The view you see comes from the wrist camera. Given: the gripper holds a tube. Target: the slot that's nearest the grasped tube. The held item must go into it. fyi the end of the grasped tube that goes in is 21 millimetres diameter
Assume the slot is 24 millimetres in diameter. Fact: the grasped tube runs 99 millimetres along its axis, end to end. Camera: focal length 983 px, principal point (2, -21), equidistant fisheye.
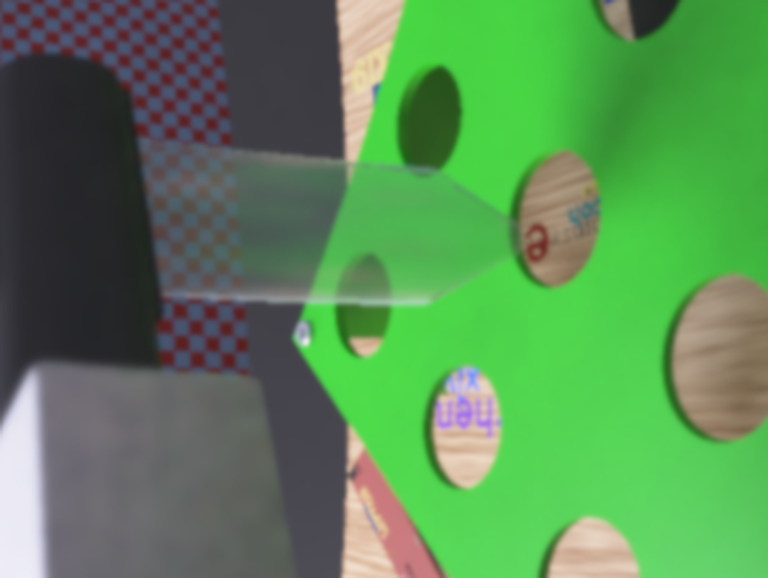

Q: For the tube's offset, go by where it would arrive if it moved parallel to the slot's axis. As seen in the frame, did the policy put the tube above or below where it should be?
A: Below
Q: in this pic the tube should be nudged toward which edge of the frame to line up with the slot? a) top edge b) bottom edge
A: a
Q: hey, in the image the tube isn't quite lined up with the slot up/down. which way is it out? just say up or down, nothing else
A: down
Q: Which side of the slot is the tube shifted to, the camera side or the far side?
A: The camera side, 2.9 mm.
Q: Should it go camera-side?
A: No.
